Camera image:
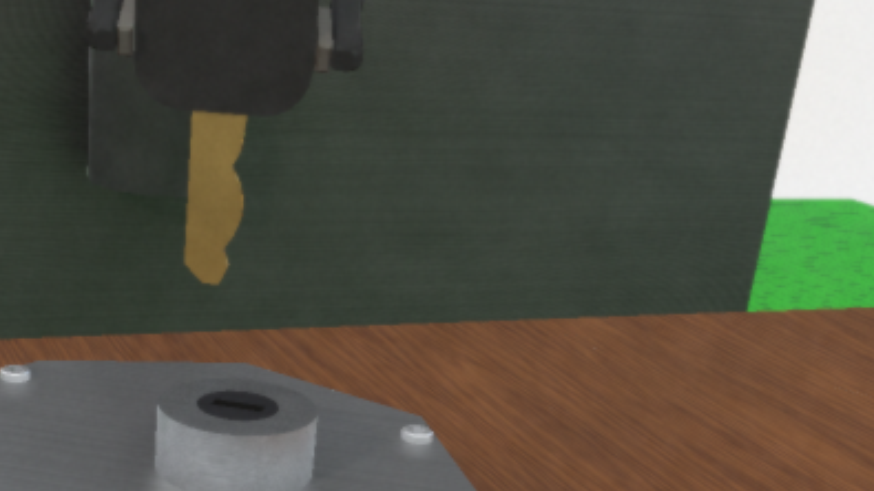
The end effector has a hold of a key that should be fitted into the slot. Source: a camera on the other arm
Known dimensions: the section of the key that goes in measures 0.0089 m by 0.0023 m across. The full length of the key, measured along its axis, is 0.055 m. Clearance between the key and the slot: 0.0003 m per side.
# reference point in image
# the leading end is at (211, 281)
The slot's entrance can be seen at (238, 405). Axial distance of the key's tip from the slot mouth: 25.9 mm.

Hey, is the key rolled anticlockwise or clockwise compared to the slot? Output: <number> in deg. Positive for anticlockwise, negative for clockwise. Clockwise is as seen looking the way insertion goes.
10

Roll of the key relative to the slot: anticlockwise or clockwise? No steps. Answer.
anticlockwise

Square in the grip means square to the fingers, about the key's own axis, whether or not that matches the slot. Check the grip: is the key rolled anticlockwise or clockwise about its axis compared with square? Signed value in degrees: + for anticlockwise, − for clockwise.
-3

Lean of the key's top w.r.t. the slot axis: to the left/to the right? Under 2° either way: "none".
none

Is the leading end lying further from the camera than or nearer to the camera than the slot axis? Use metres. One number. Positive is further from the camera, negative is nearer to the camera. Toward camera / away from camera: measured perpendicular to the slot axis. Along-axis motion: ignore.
-0.012

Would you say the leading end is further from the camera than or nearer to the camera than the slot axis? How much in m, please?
nearer, 0.012 m

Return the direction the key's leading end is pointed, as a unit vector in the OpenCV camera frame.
[-0.08, 0.92, 0.38]

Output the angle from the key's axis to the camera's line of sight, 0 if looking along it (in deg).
74°

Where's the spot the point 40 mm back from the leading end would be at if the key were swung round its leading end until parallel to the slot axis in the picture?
(226, 28)

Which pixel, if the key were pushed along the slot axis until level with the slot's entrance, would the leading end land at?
(202, 427)

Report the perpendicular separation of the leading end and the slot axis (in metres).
0.013 m
